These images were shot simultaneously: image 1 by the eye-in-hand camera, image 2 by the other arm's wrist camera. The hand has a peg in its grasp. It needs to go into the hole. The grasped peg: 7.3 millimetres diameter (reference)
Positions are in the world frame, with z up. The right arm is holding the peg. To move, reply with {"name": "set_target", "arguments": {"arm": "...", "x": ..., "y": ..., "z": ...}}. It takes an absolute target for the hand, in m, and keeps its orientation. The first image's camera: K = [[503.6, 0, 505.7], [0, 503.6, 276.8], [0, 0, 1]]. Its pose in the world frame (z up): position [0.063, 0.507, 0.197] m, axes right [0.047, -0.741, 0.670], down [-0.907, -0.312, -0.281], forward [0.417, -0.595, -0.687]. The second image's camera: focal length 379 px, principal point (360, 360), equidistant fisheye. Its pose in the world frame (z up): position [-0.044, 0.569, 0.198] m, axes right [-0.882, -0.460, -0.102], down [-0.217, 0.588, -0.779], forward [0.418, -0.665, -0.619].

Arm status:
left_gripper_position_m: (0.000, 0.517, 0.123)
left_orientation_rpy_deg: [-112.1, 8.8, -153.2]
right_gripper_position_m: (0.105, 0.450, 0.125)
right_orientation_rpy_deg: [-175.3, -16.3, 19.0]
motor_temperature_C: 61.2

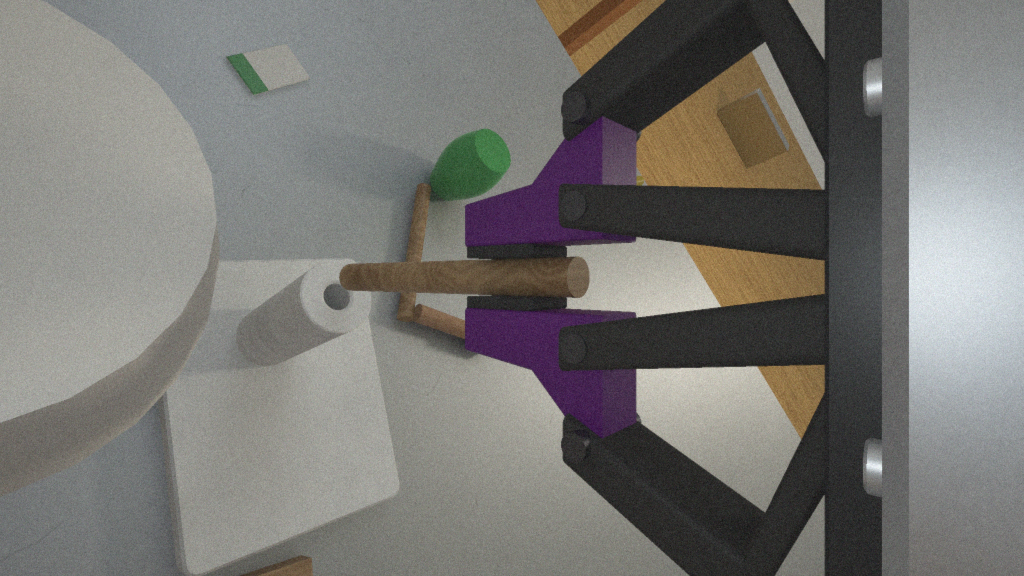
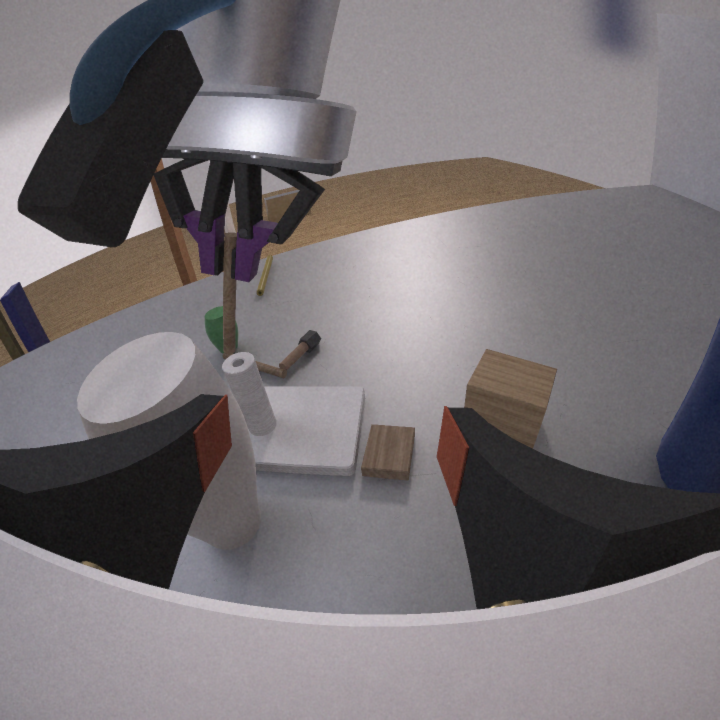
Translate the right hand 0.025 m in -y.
{"name": "set_target", "arguments": {"arm": "right", "x": 0.105, "y": 0.425, "z": 0.125}}
